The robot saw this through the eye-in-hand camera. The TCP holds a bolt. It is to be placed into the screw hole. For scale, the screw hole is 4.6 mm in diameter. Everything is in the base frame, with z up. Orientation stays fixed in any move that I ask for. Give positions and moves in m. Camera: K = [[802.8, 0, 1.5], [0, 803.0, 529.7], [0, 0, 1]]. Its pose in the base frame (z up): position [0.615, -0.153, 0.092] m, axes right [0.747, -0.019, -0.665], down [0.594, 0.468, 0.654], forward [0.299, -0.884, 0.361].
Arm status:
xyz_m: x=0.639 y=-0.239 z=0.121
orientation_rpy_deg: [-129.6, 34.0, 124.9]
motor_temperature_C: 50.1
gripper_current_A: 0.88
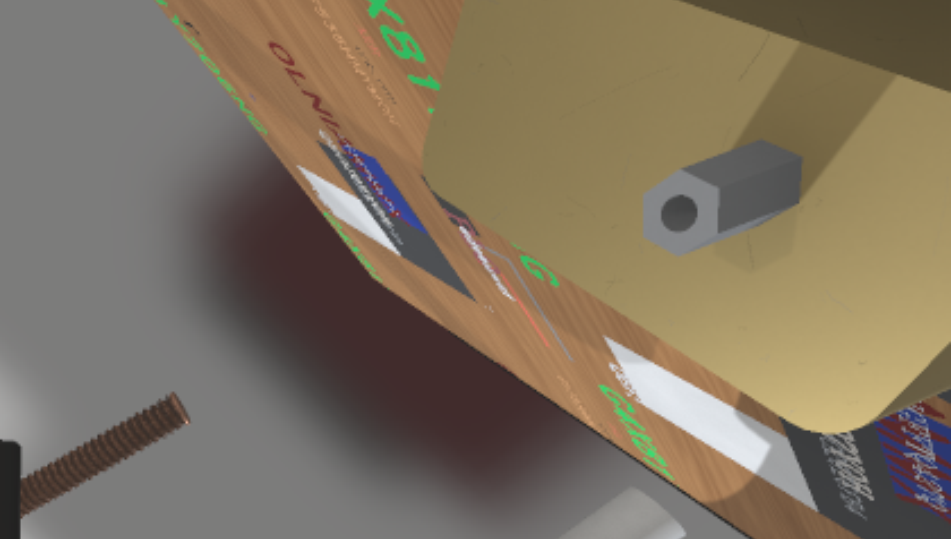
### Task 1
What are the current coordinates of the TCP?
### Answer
x=0.639 y=-0.239 z=0.121

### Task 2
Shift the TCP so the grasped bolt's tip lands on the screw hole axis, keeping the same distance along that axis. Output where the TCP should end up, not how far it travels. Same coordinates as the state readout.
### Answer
x=0.640 y=-0.249 z=0.125

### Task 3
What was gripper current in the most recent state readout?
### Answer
0.88 A

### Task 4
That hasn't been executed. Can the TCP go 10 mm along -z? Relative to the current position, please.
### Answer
x=0.000 y=0.000 z=-0.010
